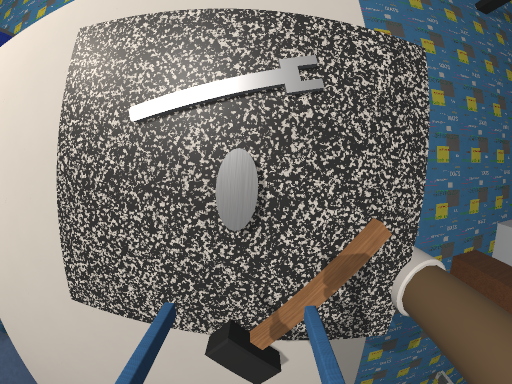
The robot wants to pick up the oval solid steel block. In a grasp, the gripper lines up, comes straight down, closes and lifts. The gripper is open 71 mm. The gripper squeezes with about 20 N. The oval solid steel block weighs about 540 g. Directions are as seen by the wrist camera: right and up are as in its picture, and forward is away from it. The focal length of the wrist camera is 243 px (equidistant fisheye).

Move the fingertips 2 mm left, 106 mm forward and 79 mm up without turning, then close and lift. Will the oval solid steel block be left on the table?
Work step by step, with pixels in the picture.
Open fingertips: (206, 178) and (282, 178)
Their height above the table: 34 mm
Way in: clear.
Between the pads: nothing. They close 8 mm short of it.
Answer: Yes.

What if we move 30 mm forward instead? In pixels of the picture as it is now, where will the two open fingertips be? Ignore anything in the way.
(189, 290) and (295, 291)

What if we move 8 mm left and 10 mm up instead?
(160, 292) and (289, 297)
